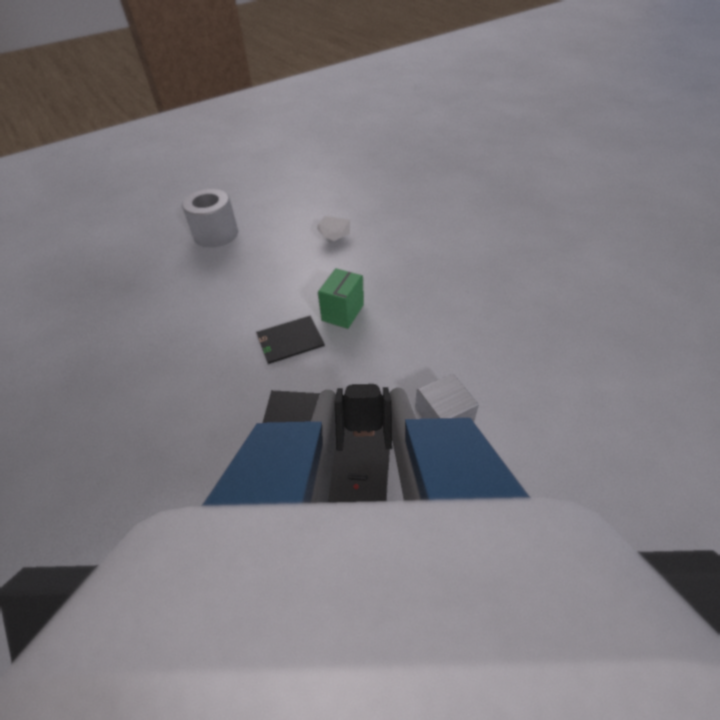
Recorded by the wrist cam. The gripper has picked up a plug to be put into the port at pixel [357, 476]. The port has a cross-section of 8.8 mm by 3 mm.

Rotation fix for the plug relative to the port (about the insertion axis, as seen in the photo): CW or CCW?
CW

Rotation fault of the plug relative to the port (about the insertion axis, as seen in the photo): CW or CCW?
CCW

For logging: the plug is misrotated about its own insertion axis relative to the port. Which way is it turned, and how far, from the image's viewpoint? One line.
counterclockwise 7 degrees

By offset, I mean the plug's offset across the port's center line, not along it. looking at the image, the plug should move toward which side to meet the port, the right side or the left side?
the left side

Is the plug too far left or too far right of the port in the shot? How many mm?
Right, 3.7 mm

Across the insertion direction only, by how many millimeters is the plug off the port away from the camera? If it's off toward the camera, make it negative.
+11.2 mm
